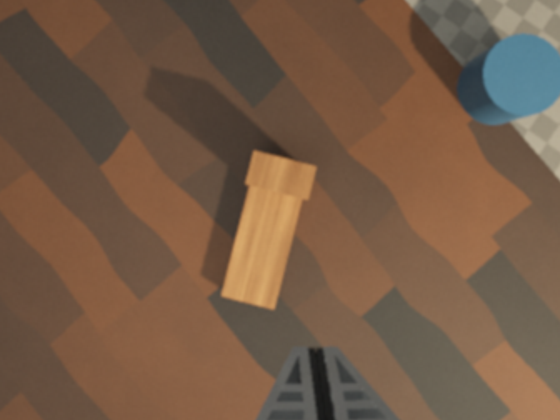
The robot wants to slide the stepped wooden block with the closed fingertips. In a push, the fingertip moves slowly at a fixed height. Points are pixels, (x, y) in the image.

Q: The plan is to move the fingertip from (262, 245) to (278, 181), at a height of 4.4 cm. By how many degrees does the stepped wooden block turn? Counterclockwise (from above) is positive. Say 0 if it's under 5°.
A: 0
